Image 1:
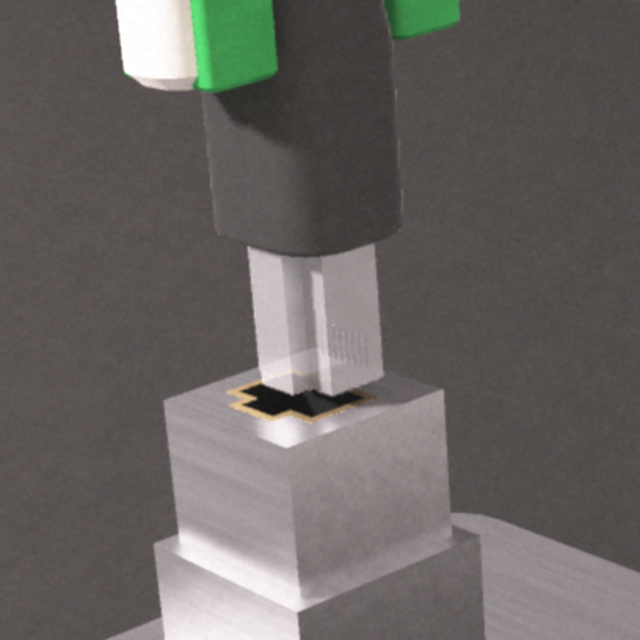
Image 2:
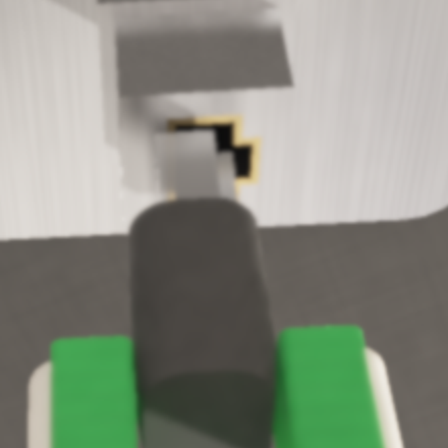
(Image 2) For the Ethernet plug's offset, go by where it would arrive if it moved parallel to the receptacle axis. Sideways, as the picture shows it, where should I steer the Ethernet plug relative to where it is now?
Further right
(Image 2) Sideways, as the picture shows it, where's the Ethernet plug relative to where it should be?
Too far left
